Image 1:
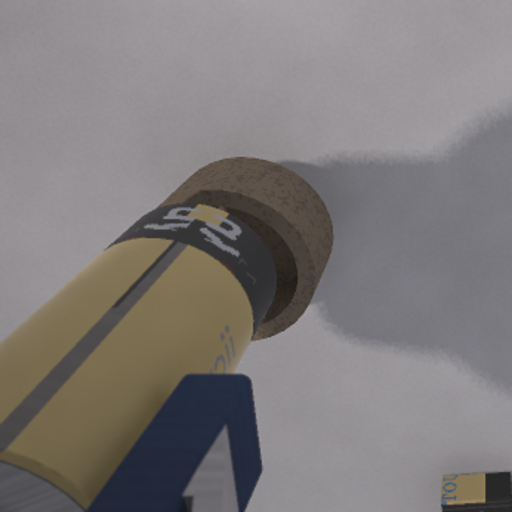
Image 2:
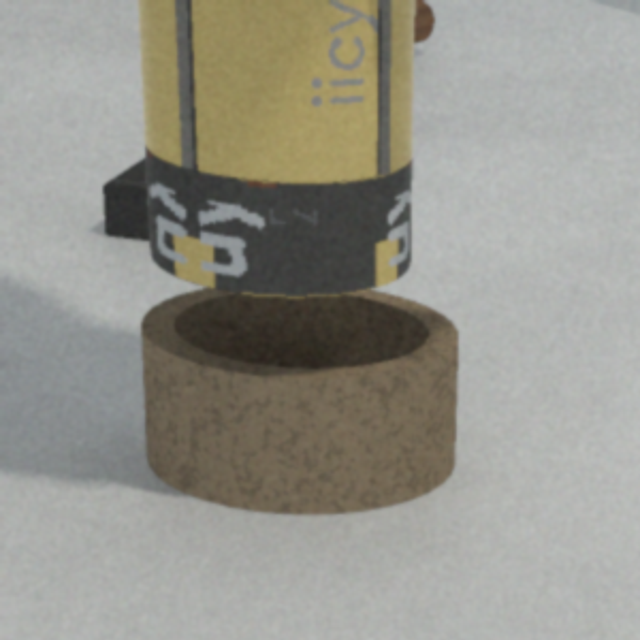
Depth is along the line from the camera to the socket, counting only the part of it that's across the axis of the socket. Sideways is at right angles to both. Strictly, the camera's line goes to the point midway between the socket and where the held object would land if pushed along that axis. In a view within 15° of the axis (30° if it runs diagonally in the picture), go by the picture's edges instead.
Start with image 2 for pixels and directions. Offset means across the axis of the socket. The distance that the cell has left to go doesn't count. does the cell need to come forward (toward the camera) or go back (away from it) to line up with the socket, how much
back, 6.6 mm

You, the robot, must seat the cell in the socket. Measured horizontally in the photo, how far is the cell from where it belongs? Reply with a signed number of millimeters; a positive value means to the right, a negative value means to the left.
-2.6 mm
